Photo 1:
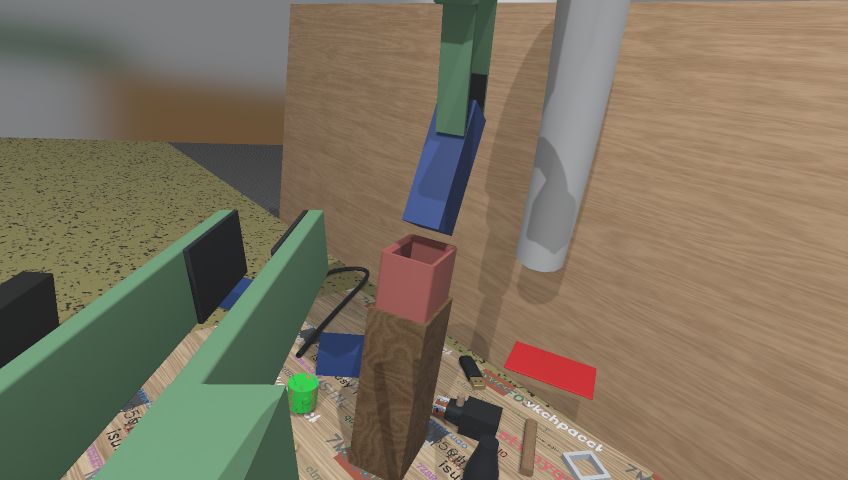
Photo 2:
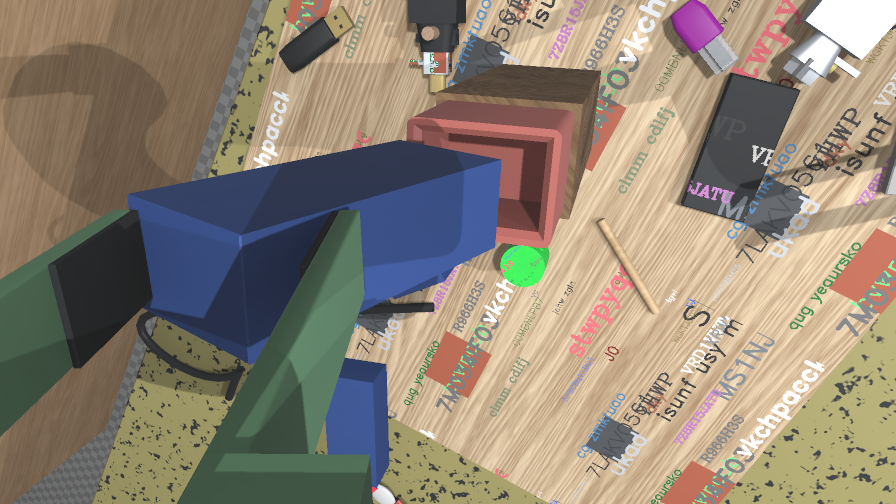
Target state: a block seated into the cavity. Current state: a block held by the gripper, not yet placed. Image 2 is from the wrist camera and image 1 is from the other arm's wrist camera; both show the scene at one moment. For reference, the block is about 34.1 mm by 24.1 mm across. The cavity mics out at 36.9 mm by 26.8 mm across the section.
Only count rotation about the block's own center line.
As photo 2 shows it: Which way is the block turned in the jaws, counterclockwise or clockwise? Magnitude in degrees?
clockwise, 3°
